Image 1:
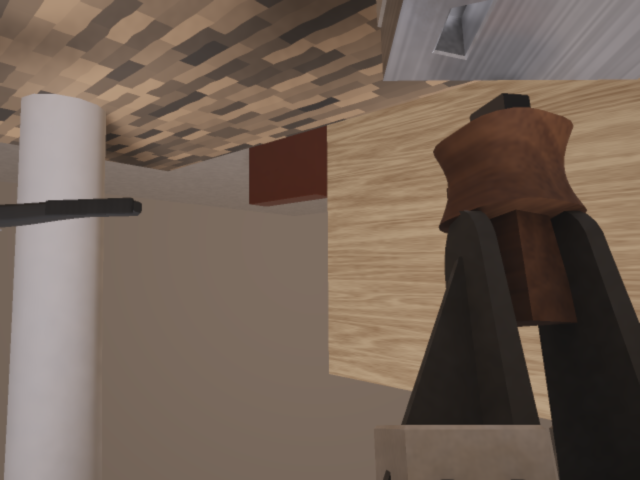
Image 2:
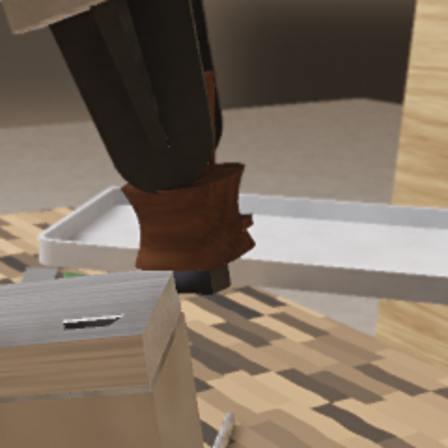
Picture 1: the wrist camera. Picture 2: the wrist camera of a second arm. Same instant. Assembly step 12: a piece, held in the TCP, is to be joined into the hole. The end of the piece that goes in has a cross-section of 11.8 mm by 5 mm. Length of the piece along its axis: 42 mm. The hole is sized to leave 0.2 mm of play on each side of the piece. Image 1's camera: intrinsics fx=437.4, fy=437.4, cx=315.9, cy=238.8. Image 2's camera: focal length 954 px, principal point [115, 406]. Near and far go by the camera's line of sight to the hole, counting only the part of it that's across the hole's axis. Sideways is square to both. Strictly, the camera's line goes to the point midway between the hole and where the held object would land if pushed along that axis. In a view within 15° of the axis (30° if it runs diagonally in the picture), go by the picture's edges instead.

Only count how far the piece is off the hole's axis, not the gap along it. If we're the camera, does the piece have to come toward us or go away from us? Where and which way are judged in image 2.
toward us
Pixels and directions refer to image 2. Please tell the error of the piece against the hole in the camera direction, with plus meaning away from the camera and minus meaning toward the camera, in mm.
+8.6 mm
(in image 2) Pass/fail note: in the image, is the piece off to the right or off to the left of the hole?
Off to the right
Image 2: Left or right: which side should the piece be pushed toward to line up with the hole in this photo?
left
